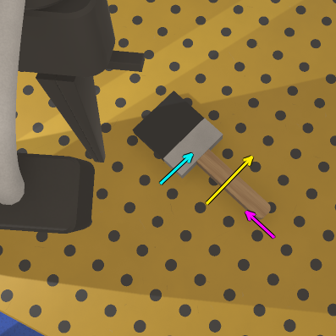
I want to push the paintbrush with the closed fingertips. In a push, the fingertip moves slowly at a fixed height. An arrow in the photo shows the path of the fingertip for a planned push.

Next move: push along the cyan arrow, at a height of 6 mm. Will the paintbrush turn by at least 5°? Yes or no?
No
